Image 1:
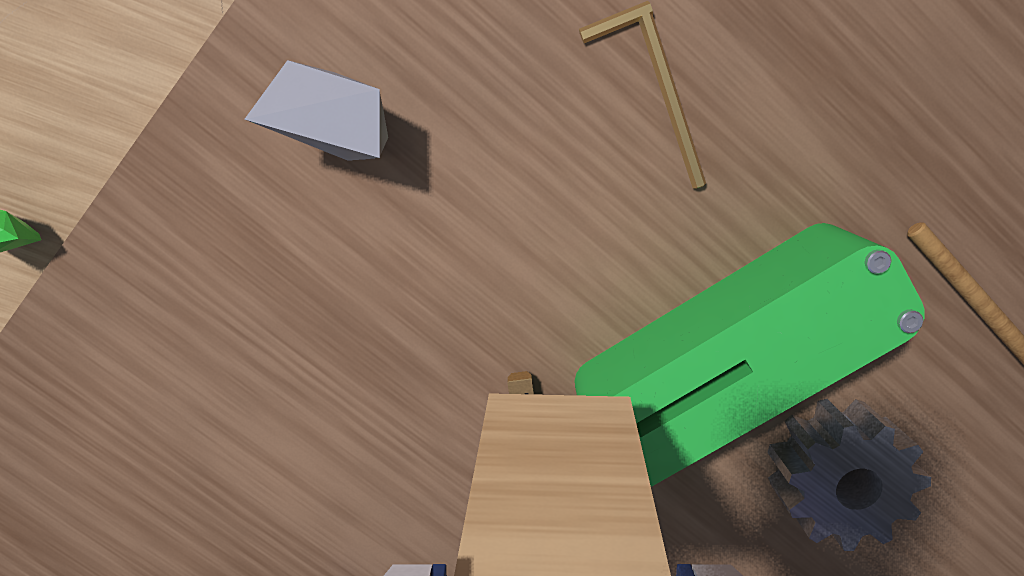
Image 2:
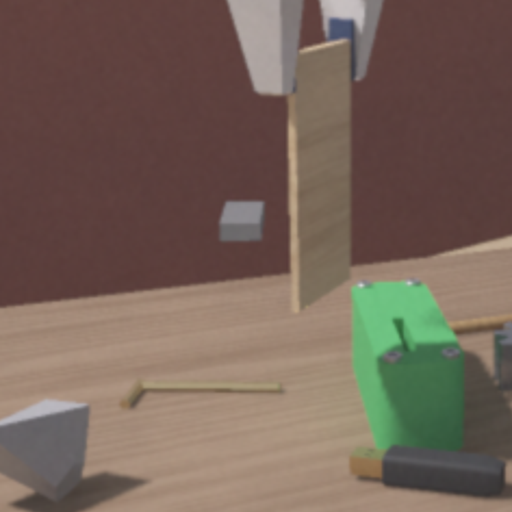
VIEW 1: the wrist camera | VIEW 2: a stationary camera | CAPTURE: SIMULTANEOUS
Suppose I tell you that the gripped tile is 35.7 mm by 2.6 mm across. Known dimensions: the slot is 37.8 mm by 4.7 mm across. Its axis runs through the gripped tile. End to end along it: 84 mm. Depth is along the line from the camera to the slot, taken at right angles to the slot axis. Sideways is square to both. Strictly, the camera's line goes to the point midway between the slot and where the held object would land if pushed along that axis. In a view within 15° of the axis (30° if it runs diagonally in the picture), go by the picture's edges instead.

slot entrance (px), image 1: (692, 399)
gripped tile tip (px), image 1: (559, 399)
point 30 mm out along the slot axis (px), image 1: (720, 448)
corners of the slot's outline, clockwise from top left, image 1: (632, 425), (745, 359), (753, 372), (640, 437)
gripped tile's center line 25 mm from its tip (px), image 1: (559, 450)
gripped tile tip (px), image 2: (322, 294)
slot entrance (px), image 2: (404, 333)
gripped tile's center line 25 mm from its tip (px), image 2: (321, 224)
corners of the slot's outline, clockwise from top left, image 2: (391, 318), (403, 317), (418, 350), (405, 351)
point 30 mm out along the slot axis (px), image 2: (404, 256)
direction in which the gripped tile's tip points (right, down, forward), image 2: [-0.05, 0.95, 0.32]
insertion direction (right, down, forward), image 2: [-0.03, 0.97, 0.26]
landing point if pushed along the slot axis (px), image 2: (323, 364)
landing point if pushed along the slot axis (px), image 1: (553, 362)
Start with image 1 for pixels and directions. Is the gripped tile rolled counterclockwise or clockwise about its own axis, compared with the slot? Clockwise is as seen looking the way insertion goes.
clockwise
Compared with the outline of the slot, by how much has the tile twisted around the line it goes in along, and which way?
Clockwise, 33°.
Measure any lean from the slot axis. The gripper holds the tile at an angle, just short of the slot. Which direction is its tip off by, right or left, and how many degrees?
Right, 4 degrees
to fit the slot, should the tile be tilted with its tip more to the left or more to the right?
left
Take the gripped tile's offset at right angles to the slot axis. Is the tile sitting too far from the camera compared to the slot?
No
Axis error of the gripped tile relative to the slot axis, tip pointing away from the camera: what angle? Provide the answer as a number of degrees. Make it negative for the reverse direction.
-1
